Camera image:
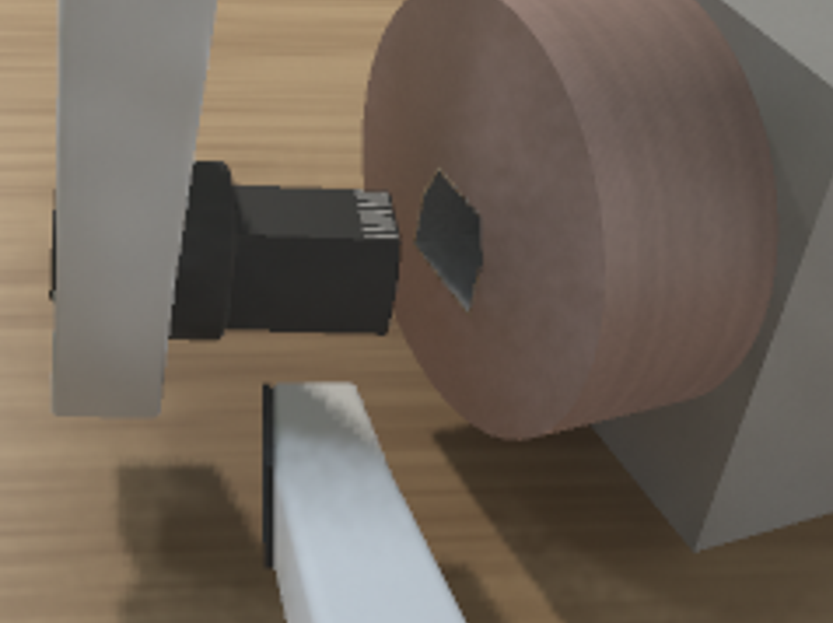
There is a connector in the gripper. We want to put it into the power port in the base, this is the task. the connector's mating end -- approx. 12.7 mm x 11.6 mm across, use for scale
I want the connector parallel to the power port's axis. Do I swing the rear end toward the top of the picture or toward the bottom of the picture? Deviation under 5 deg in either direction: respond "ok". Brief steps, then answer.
Tip at (388, 257)
30 mm back along its center line: (115, 246)
If it were straight, that would be at (130, 306)
The difference has a component of 62.4 px toward the top of the picture
At about 9.48 px/mm, that's 62.4 / 9.48 = 6.6 mm
Its rear end leans asin(6.6 / 30) = 13° that way, so its tip points toward the bottom of the picture
So: down
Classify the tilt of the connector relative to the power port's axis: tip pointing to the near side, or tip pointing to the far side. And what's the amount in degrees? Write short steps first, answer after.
If it were straight, the connector would be seen about 64° from end-on
It's seen about 78° from end-on
Its rear end leans 78 - 64 = 14° to the far side, so its tip points to the near side
So: near side, 14 deg
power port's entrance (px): (449, 236)
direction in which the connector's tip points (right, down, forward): [0.99, 0.04, 0.11]
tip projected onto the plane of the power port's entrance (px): (452, 245)
